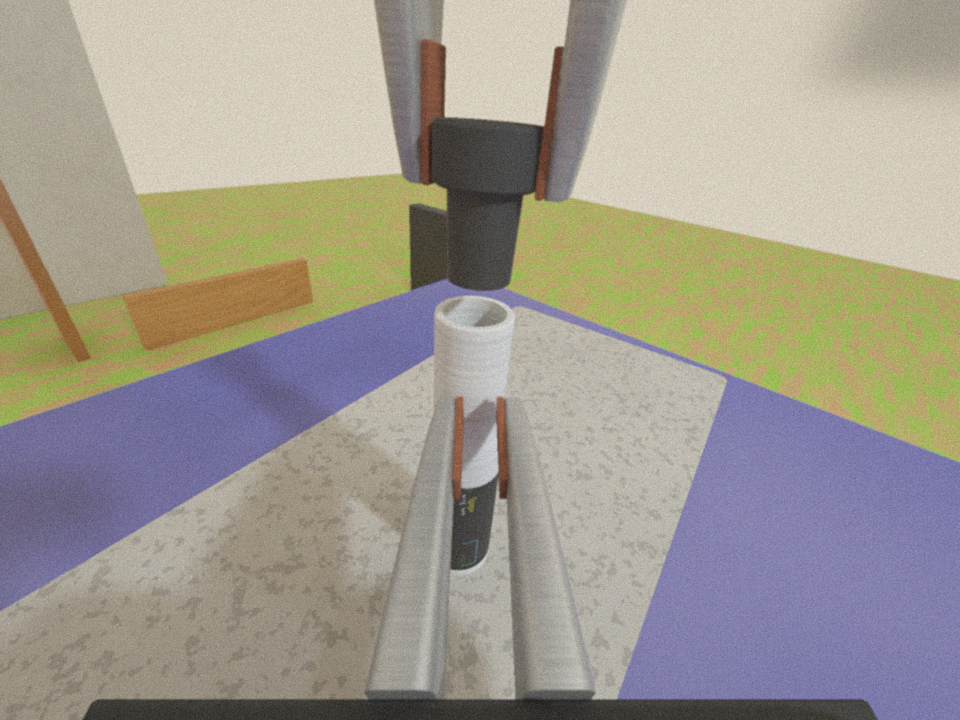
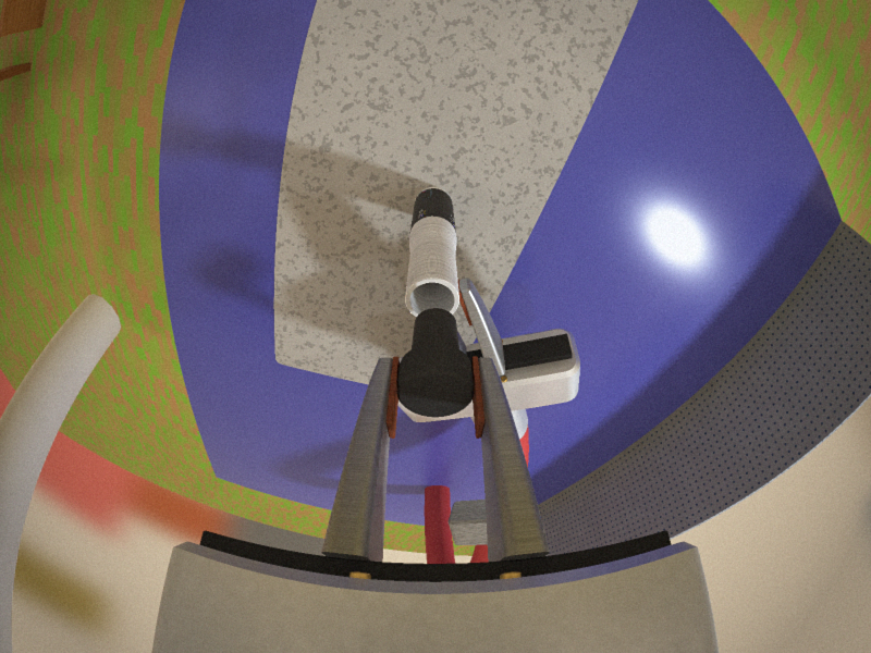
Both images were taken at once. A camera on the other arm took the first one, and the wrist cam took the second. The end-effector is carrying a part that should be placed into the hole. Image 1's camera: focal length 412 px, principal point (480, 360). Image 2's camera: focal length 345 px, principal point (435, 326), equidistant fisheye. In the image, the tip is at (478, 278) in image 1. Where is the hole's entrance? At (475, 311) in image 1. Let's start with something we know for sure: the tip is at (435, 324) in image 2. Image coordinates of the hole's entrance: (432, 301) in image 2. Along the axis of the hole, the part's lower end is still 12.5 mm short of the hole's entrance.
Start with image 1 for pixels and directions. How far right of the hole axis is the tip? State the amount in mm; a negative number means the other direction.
0.4

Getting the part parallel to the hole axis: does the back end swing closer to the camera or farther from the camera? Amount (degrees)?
0 degrees

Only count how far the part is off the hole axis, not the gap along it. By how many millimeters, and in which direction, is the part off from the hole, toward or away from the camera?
3.8 mm toward the camera

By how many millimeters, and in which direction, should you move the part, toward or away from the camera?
3.8 mm away from the camera

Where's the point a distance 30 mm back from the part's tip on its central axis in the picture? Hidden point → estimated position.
(487, 166)

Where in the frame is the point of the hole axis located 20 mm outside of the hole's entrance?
(479, 249)

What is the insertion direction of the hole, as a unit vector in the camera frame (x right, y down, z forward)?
[-0.07, 0.85, 0.53]

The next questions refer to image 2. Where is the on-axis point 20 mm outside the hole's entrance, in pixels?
(431, 330)

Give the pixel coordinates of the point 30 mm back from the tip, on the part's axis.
(435, 376)

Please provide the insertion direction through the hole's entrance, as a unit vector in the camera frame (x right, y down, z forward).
[0.00, -0.66, 0.75]

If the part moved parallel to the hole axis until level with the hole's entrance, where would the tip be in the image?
(435, 307)

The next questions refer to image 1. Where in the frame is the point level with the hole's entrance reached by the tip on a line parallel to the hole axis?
(476, 317)
